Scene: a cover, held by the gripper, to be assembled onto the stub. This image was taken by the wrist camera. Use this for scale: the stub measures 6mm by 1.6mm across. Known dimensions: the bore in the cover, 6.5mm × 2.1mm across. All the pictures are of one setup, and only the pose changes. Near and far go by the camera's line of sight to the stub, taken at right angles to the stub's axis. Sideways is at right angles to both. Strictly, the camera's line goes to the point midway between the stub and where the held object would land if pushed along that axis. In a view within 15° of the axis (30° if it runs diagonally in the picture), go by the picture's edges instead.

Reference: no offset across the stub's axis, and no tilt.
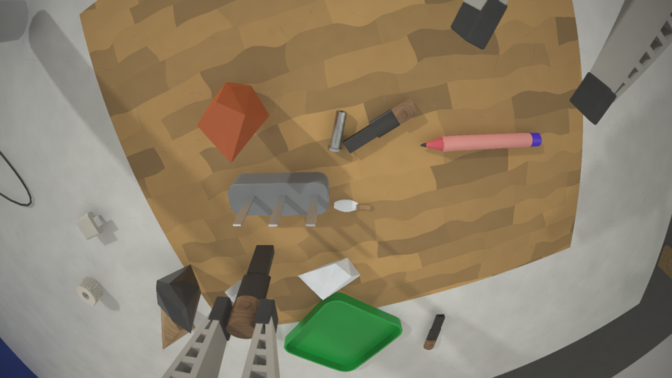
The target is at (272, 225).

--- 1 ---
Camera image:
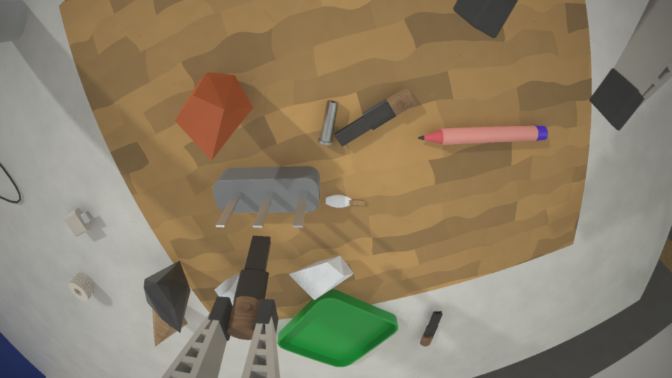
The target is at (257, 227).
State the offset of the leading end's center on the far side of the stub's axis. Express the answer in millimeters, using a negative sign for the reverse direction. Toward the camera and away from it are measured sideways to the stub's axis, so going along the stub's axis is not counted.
-2.8
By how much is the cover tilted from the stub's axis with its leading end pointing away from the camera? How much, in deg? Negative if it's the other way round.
-4.5
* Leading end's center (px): (261, 239)
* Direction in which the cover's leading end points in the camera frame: [-0.03, -0.55, 0.83]

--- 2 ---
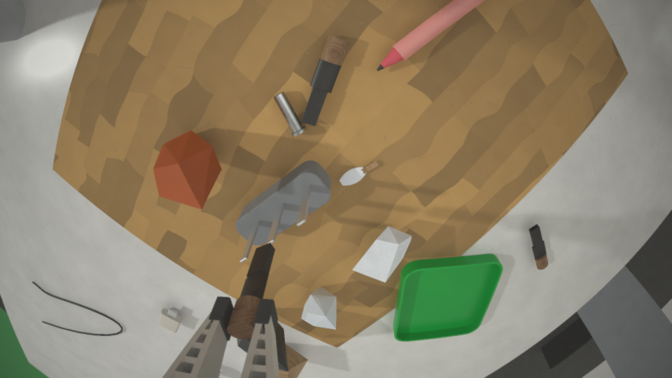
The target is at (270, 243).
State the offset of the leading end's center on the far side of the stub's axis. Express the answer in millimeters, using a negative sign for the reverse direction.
-1.1
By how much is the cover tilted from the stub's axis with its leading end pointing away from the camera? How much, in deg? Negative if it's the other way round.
2.8
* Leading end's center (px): (265, 248)
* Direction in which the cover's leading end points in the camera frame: [-0.01, -0.42, 0.91]

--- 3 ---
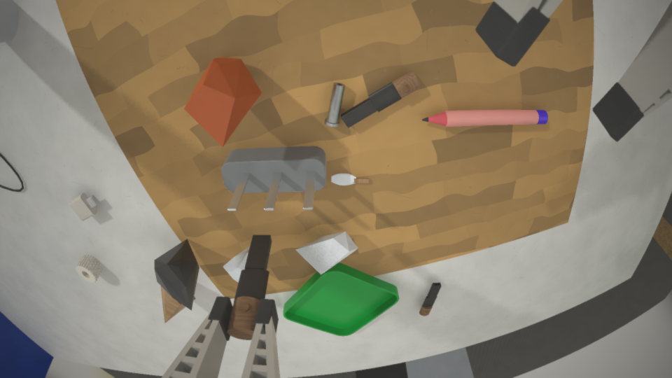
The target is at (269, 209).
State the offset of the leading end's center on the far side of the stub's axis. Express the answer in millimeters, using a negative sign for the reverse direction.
0.0
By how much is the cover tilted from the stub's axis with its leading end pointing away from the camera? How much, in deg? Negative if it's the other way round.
0.0
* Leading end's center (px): (262, 238)
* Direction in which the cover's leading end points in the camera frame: [-0.02, -0.57, 0.82]

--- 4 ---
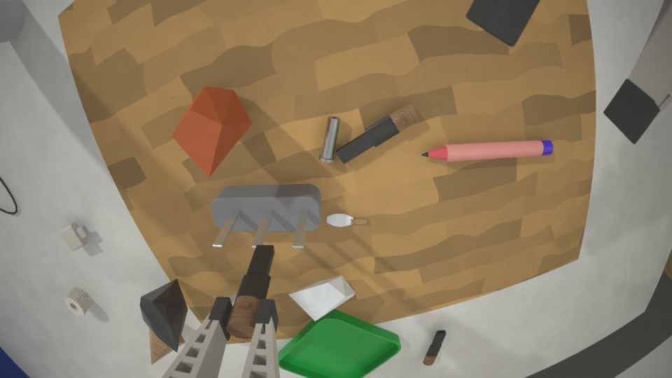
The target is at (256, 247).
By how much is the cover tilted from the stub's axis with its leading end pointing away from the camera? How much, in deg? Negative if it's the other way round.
0.0
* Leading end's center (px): (265, 248)
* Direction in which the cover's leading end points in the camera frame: [-0.01, -0.42, 0.91]

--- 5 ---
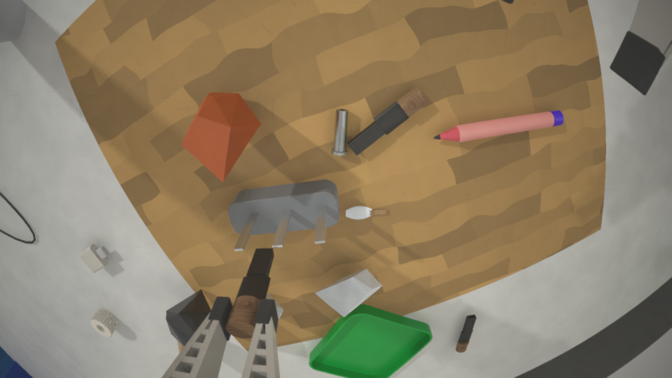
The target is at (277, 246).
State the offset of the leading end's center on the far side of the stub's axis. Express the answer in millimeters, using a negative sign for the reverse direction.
5.3
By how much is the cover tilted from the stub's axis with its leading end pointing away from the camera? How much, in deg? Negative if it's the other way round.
2.9
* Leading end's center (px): (265, 252)
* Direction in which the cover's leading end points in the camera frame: [-0.02, -0.38, 0.93]

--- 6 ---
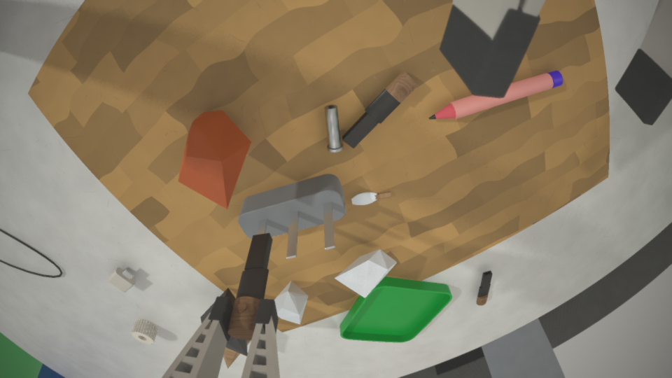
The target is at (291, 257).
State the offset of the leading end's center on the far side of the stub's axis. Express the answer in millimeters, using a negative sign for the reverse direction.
-16.6
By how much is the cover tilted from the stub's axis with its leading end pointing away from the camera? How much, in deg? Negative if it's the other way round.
-1.1
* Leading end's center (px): (262, 237)
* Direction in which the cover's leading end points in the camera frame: [-0.02, -0.58, 0.81]

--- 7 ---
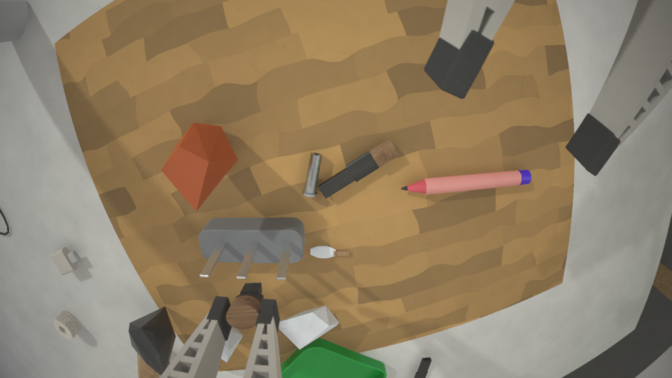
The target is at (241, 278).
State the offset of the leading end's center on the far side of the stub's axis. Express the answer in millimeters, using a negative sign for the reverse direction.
2.0
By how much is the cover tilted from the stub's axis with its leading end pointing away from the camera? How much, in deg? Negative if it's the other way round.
26.8
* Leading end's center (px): (253, 287)
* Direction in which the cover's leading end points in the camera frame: [-0.18, 0.11, 0.98]
